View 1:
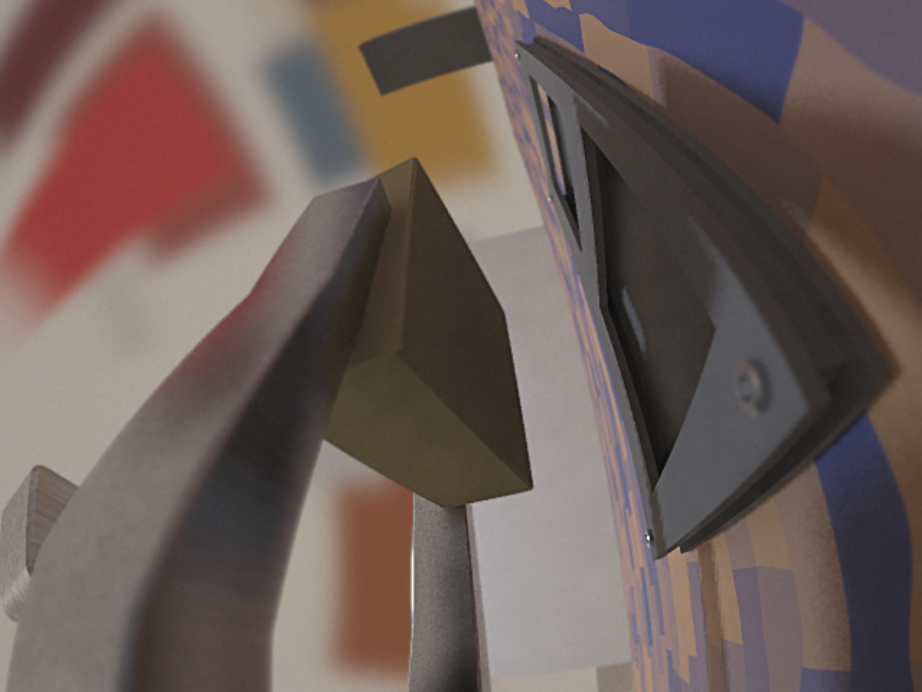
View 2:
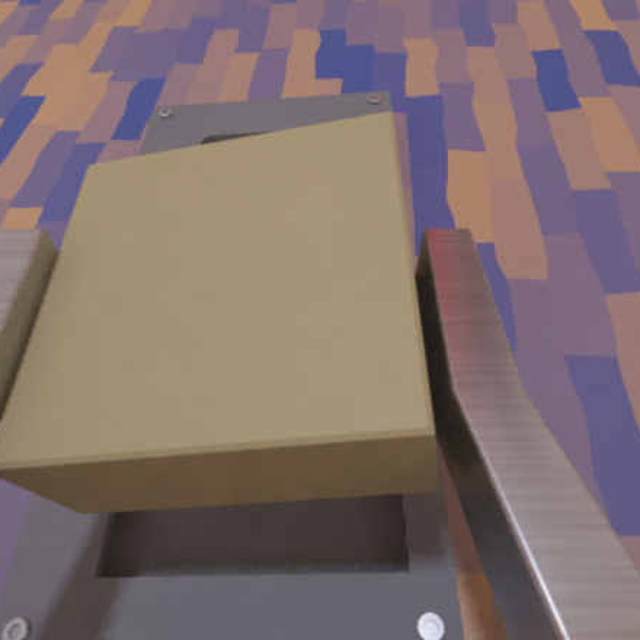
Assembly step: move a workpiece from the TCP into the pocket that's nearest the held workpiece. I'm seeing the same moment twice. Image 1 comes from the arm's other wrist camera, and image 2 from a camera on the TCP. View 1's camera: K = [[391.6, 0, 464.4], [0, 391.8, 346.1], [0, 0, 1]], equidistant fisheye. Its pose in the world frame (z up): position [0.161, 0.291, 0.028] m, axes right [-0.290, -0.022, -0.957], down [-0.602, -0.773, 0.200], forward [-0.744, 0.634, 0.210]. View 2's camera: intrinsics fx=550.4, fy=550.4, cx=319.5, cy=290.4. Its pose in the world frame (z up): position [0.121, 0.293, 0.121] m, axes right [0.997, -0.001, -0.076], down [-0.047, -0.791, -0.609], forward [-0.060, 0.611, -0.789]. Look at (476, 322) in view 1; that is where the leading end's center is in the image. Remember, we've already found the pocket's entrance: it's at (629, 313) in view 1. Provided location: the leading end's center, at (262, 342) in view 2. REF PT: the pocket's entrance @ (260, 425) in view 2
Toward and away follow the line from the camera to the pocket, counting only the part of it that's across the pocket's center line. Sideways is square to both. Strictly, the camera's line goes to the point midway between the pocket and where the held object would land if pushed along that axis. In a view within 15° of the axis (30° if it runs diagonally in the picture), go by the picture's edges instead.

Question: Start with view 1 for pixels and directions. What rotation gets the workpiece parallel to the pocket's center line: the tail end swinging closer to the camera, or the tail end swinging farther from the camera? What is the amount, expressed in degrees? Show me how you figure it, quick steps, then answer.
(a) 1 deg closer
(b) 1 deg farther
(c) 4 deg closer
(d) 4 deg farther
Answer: Leading end at (476, 322)
20 mm back along its center line: (392, 352)
If it were straight, that would be at (386, 342)
The difference has a component of 2.6 px farther from the camera
At about 1.81 px/mm, that's 2.6 / 1.81 = 1.4 mm
Its tail end leans asin(1.4 / 20) = 4° that way, so its leading end points closer to the camera
Answer: c
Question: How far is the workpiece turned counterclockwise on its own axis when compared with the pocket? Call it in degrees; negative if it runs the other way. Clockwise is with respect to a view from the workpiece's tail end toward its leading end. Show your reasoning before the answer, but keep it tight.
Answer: Across its leading end, its midline runs from (411, 221) to (517, 386)
Matched to the pocket, that would run from (411, 221) to (517, 386)
So it's rolled about 0°
Answer: 0
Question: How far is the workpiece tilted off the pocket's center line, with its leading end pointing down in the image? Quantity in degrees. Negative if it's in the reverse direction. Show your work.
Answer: Leading end at (476, 322)
20 mm back along its center line: (392, 352)
If it were straight, that would be at (386, 342)
The difference has a component of 10.9 px down in the image
At about 4.65 px/mm, that's 10.9 / 4.65 = 2.3 mm
Its tail end leans asin(2.3 / 20) = 7° that way, so its leading end points up in the image
Answer: -7
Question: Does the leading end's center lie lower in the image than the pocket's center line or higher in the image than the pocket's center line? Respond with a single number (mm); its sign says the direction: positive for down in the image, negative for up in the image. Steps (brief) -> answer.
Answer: Leading end at (476, 322), pocket at (629, 313)
Gap along the axis ≈ 31.0 mm
Pushed straight in, it lands at (628, 289)
Its miss has a component of 23.1 px up in the image
Scale that way ≈ 5.0 px/mm
Offset = 23.1 / 5.0 = 4.6 mm
Answer: -4.6
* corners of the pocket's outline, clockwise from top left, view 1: (579, 124), (716, 329), (652, 493), (599, 308)
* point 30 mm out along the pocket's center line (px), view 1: (488, 342)
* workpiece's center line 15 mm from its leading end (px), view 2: (234, 294)
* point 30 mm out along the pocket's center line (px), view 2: (232, 353)
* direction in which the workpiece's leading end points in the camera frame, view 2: [0.21, 0.57, 0.80]
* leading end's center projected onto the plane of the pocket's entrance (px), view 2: (285, 418)
